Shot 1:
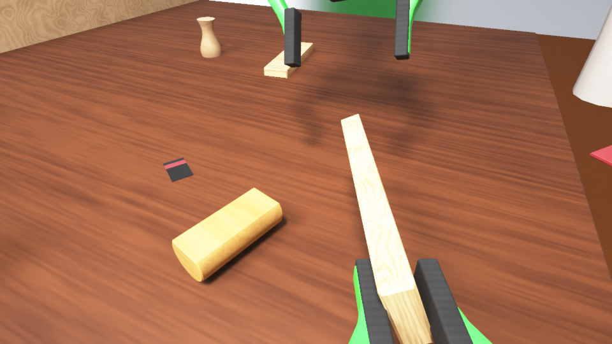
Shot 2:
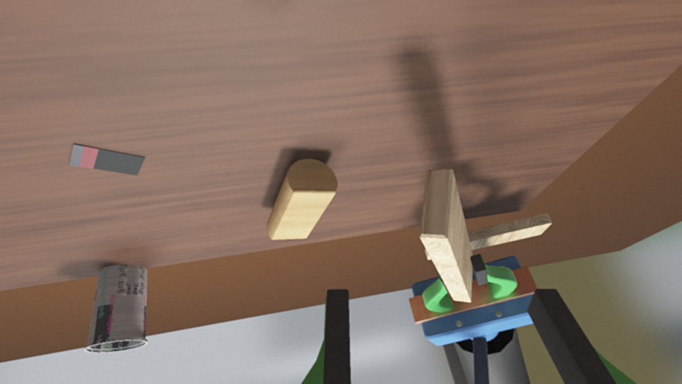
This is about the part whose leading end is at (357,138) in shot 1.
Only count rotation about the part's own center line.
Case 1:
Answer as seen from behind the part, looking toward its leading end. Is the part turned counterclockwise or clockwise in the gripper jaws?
Counterclockwise
